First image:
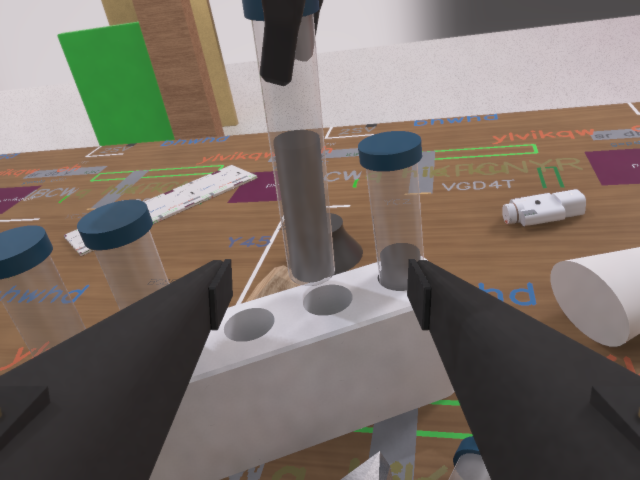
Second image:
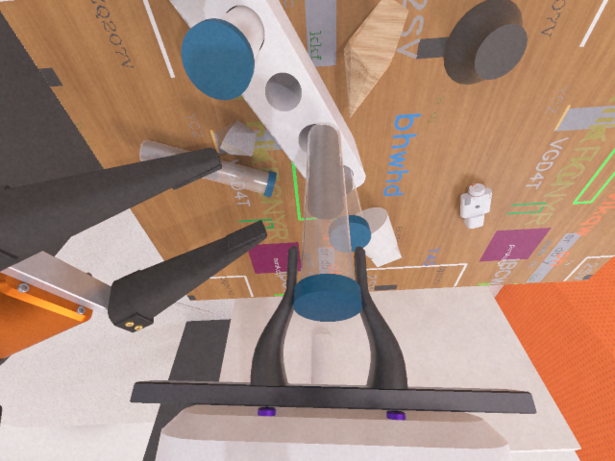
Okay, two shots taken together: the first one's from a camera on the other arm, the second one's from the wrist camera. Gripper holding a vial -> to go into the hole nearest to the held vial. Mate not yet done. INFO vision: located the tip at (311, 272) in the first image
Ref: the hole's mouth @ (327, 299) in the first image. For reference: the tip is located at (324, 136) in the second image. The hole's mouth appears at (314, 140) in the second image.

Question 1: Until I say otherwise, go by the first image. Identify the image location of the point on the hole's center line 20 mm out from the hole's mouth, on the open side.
(320, 262)
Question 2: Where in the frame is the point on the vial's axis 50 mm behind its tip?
(300, 172)
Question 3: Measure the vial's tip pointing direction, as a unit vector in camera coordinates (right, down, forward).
[0.08, 0.82, 0.57]
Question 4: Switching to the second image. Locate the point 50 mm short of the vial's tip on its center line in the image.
(325, 187)
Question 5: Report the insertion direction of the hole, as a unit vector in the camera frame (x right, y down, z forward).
[-0.02, -0.69, 0.72]
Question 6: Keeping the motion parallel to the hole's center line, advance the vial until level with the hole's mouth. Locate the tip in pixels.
(323, 129)
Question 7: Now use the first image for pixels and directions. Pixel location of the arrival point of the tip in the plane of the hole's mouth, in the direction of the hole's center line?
(315, 291)
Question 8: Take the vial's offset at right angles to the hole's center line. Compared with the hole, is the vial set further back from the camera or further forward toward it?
Further back
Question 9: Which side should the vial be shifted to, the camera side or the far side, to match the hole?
The camera side, 8.1 mm.
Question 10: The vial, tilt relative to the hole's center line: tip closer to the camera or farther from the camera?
farther
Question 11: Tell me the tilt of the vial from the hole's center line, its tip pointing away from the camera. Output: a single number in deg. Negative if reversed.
4.5
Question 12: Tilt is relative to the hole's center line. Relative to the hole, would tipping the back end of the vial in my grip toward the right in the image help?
No
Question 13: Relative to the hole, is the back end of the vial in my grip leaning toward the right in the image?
Yes
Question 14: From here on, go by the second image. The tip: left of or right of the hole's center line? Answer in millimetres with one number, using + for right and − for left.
6.7
